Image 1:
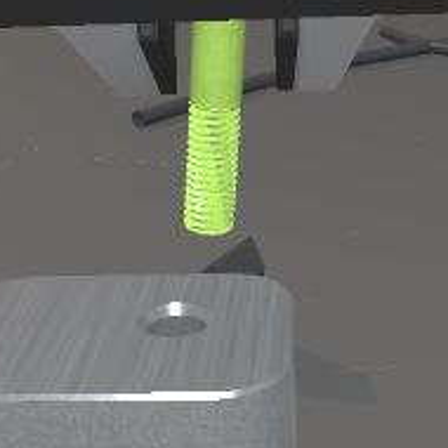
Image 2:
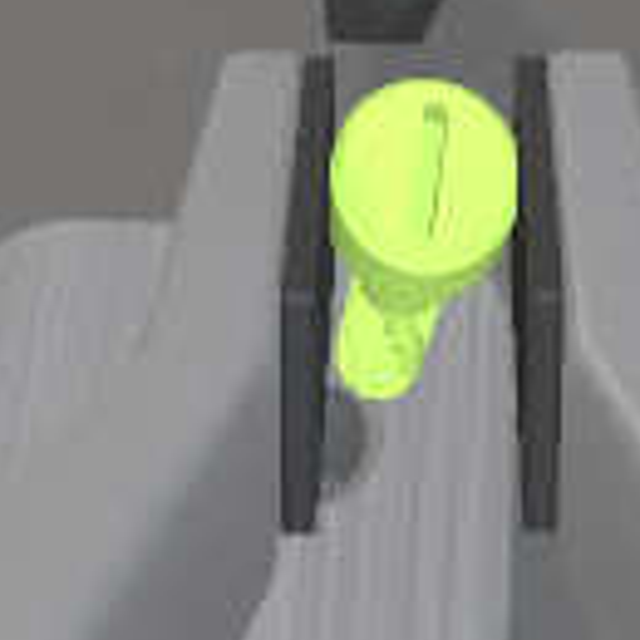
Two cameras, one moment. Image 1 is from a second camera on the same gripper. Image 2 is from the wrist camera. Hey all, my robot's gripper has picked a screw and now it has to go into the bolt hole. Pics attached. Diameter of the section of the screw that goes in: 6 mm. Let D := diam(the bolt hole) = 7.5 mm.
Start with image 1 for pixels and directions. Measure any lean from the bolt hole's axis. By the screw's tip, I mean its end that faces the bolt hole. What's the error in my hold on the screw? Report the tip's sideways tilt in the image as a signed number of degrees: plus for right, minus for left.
-6°

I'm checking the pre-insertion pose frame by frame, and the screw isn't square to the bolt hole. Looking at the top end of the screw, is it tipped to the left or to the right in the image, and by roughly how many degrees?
To the right, about 6°

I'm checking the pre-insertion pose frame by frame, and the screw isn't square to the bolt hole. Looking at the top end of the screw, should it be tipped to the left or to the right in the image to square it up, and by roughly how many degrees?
To the left, about 6°

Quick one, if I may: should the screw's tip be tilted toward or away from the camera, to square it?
Toward

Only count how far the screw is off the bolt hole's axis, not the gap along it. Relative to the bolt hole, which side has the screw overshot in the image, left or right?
Right

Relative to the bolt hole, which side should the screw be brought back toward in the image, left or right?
Left
